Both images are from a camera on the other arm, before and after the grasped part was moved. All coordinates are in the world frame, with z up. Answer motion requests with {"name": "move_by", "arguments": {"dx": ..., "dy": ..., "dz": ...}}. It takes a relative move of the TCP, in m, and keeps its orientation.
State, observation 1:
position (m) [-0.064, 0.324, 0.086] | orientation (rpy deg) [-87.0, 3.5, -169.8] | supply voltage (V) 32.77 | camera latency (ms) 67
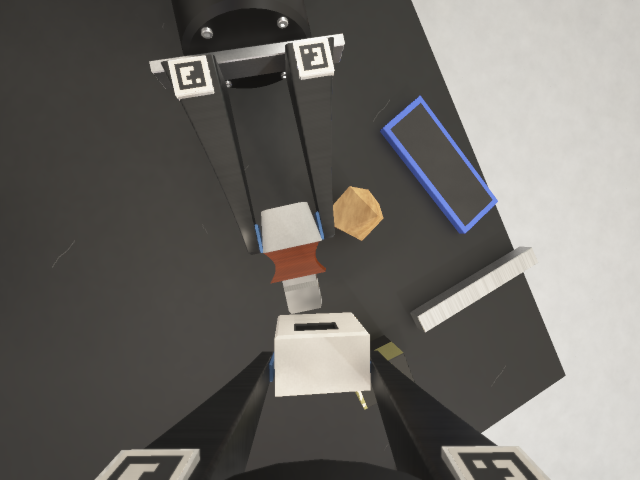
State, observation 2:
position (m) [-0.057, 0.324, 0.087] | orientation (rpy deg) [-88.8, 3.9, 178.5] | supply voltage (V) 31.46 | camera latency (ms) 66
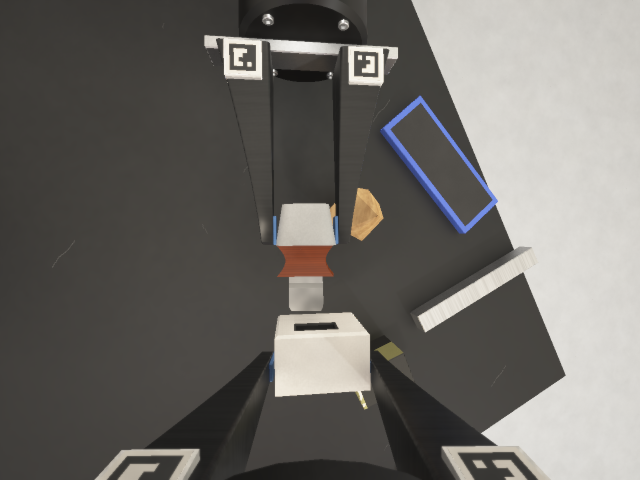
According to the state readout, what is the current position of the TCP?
[-0.057, 0.324, 0.087]
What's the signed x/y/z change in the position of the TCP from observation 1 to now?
[0.007, 0.000, 0.001]
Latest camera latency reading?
66 ms
